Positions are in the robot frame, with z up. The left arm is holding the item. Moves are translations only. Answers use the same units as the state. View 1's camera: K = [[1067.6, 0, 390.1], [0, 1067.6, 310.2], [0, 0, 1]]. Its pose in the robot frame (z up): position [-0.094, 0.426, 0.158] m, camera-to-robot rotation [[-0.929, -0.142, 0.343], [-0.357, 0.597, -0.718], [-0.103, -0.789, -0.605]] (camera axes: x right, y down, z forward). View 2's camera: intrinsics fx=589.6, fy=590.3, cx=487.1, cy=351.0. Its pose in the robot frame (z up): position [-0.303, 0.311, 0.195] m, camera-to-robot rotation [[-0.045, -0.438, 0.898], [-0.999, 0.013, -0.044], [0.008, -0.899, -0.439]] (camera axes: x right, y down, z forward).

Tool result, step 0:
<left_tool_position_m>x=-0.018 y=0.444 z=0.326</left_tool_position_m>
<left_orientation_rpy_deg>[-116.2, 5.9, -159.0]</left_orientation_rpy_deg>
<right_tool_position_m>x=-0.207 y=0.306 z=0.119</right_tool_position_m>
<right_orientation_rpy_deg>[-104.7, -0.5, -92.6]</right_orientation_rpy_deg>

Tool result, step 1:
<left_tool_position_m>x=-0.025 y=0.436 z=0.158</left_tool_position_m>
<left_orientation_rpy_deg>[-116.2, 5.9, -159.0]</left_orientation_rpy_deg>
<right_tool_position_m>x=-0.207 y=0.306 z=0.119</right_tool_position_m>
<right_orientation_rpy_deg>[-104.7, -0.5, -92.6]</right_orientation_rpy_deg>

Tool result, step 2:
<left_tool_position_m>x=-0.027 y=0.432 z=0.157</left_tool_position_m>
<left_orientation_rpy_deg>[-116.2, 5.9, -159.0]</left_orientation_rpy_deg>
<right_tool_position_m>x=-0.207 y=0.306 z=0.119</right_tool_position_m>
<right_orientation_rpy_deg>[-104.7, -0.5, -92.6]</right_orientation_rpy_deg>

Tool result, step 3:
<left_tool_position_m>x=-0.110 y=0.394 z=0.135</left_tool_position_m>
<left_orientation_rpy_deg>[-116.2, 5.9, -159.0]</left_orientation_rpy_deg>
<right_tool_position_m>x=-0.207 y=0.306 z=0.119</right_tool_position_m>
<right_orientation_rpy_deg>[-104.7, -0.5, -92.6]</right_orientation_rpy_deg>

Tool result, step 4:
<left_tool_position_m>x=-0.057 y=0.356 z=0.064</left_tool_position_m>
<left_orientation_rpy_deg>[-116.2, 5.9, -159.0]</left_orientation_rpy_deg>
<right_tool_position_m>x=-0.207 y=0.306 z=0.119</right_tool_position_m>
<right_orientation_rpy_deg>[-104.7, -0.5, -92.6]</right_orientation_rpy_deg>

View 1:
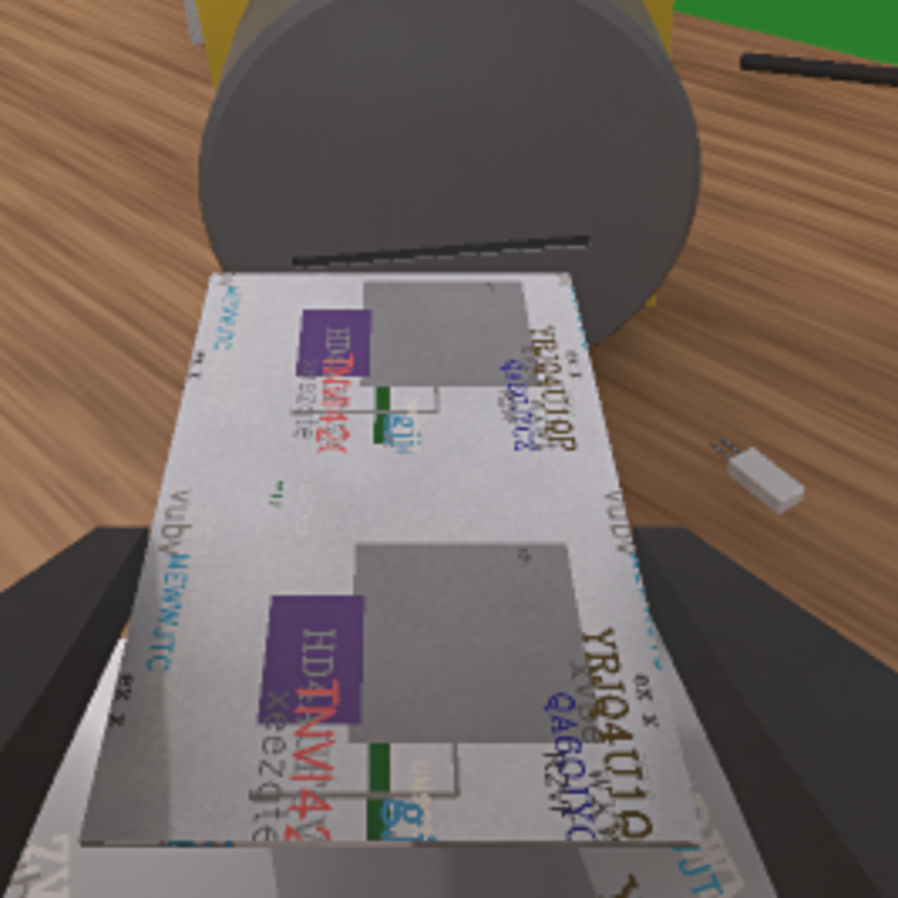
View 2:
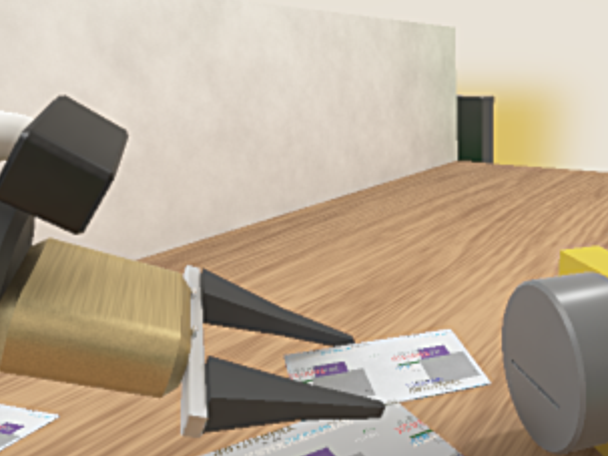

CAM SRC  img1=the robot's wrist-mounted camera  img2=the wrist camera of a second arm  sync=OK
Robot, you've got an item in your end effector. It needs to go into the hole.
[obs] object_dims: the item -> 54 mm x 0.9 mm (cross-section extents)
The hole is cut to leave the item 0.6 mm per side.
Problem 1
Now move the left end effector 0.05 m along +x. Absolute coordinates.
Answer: x=-0.007 y=0.356 z=0.064

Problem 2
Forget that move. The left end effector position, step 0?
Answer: x=-0.018 y=0.444 z=0.326

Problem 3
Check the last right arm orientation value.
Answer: [-104.7, -0.5, -92.6]
